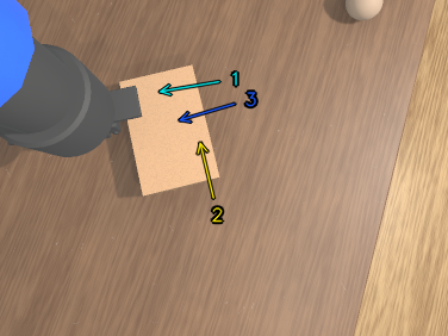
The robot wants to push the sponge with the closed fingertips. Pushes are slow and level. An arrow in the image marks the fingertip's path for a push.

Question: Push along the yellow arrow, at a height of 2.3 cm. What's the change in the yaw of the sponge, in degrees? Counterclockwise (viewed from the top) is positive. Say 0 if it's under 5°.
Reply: 11
